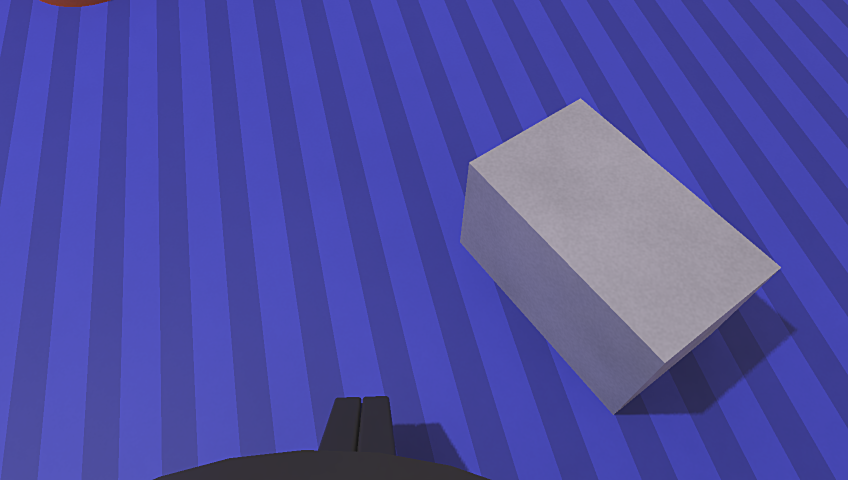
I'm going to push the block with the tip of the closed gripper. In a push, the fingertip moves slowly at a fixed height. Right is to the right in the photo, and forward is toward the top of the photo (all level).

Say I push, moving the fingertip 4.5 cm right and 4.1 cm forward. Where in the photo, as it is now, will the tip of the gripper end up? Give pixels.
[559, 252]

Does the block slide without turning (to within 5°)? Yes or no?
No

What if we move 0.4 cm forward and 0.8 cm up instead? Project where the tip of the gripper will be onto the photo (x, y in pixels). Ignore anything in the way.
[361, 391]
